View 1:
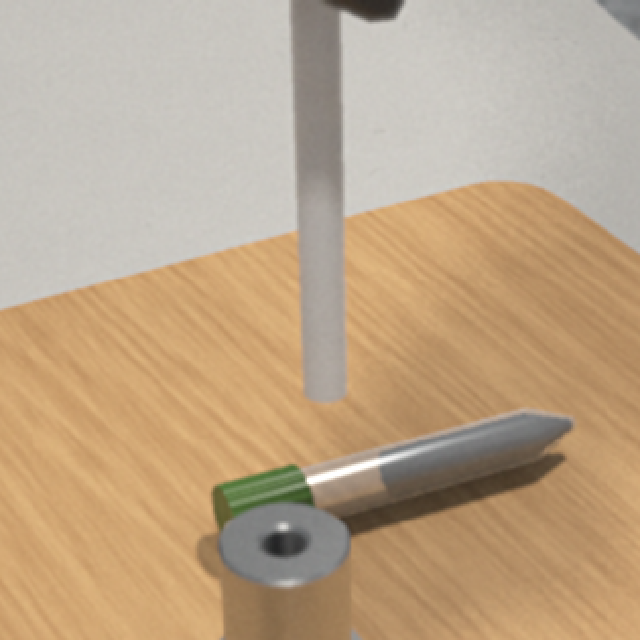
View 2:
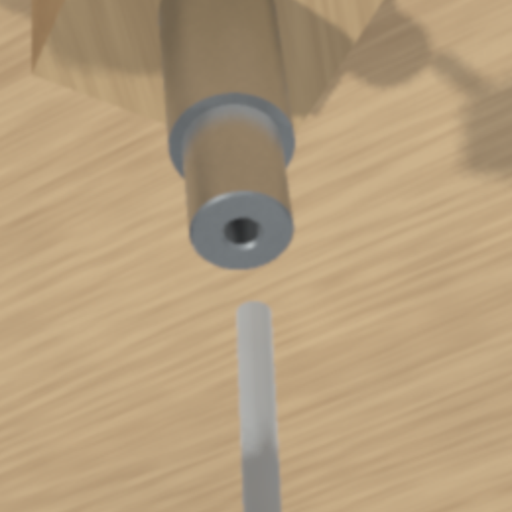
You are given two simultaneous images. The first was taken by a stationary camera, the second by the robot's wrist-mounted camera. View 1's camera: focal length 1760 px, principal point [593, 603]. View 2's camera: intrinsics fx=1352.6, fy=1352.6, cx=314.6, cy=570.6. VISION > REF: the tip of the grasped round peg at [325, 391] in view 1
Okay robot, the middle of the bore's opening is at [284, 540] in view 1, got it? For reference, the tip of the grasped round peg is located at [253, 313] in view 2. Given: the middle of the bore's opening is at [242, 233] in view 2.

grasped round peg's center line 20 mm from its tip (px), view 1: [320, 217]
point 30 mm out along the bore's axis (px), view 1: [273, 310]
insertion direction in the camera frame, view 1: [-0.08, 0.76, 0.64]
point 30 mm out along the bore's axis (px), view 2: [260, 397]
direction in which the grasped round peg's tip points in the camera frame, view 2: [-0.06, -0.84, 0.54]
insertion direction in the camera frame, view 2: [-0.11, -0.84, 0.53]
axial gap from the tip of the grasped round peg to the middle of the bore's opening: 20.0 mm
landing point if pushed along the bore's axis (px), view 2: [241, 206]
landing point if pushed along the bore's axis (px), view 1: [328, 539]
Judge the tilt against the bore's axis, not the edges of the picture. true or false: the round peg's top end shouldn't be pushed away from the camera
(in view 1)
true
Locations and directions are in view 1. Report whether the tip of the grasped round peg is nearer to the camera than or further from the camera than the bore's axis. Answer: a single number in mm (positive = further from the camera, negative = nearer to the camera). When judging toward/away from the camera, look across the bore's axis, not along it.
0.0
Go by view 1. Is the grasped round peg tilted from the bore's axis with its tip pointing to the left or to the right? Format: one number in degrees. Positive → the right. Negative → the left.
0
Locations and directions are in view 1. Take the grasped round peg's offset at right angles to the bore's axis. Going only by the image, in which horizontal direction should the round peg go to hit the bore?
Leftward
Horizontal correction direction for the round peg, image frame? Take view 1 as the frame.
left
